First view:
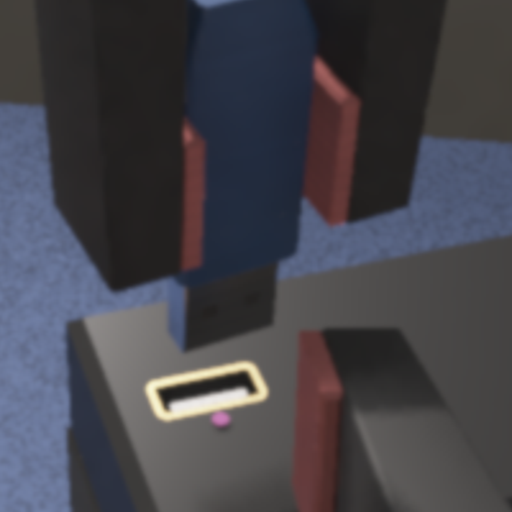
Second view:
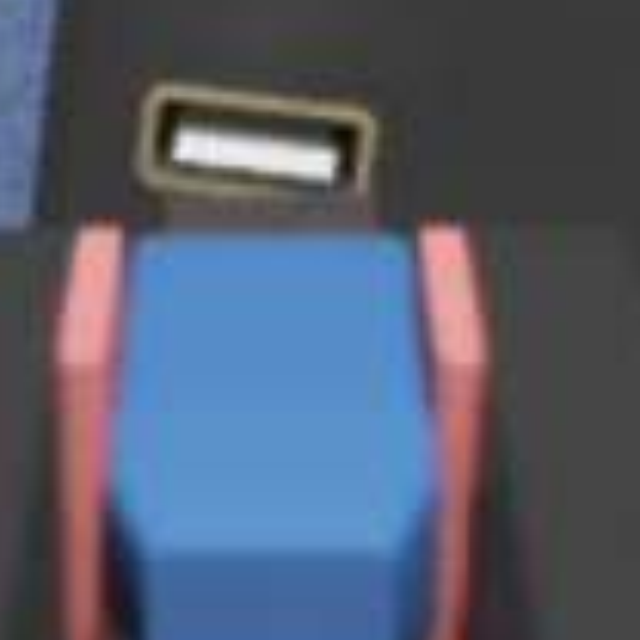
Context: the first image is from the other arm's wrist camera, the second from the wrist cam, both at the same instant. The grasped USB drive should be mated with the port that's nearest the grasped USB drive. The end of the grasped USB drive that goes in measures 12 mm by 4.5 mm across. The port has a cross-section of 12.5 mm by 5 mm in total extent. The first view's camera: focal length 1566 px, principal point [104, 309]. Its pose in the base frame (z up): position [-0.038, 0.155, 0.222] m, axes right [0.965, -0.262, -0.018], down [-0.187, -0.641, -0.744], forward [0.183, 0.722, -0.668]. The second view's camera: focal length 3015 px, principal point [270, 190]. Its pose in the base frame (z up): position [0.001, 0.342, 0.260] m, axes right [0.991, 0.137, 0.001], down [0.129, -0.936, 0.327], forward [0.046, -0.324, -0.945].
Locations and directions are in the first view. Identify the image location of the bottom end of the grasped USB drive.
[220, 328]

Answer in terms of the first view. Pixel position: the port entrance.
[206, 390]

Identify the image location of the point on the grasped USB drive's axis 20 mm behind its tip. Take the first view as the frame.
[227, 196]

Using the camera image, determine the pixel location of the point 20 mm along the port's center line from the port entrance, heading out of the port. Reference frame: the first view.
[211, 266]

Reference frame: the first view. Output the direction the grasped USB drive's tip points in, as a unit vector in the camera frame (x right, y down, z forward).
[0.01, 0.73, 0.68]

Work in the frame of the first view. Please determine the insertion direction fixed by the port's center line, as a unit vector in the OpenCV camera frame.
[0.02, 0.74, 0.67]

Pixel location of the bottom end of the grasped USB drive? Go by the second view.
[271, 228]

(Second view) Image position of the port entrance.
[256, 147]

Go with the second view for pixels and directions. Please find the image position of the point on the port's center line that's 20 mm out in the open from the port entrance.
[255, 262]

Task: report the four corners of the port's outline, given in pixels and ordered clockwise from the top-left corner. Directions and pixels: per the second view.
[159, 95], [364, 122], [352, 199], [149, 173]

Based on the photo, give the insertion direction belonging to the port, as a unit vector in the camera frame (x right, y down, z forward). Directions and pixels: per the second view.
[0.00, -0.33, 0.95]

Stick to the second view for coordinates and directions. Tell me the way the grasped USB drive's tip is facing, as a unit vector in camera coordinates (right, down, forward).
[0.00, -0.34, 0.94]

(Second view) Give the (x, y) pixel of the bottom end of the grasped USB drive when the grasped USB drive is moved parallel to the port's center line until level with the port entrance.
[270, 166]

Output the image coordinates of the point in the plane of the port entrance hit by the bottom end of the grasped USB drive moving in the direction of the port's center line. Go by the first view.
[217, 395]

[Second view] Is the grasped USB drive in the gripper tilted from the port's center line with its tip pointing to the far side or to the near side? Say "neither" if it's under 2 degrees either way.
neither

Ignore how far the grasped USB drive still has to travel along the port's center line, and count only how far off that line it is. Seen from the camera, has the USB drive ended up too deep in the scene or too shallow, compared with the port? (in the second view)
Too deep

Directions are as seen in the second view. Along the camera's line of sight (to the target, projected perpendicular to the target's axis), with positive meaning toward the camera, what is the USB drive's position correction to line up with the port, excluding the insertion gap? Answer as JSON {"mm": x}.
{"mm": 1.2}

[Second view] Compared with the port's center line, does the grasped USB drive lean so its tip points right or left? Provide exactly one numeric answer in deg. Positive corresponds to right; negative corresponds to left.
0

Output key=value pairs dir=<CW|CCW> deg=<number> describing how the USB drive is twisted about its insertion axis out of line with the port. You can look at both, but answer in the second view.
dir=CCW deg=8

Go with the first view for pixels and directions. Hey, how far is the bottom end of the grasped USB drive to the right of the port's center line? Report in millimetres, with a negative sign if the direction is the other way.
1.3

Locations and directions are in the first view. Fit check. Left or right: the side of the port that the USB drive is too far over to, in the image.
Right
